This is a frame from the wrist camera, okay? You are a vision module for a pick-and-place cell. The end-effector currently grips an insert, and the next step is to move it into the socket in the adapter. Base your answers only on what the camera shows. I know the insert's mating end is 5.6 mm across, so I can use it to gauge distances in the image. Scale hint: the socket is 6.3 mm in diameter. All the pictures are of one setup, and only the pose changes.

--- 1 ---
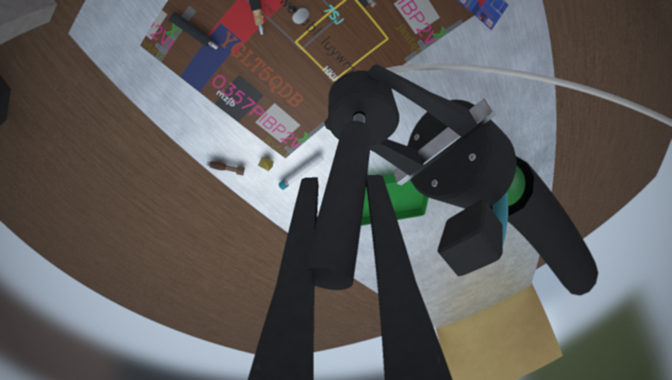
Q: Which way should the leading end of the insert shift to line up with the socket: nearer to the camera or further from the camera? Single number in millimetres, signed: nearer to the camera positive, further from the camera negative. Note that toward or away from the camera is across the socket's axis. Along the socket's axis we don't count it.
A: -1.3

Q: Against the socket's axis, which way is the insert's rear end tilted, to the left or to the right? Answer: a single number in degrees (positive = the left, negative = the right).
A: 9

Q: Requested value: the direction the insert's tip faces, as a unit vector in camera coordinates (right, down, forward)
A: [0.16, -0.70, 0.70]

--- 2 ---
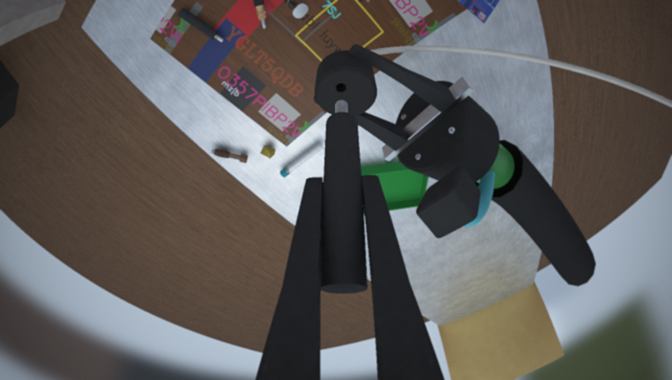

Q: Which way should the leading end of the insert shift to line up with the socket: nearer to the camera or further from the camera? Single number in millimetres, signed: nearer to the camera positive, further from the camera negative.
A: -8.9

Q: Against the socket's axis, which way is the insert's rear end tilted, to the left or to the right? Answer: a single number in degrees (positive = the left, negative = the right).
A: 0

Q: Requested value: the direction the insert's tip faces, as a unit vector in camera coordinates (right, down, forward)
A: [0.00, -0.82, 0.58]
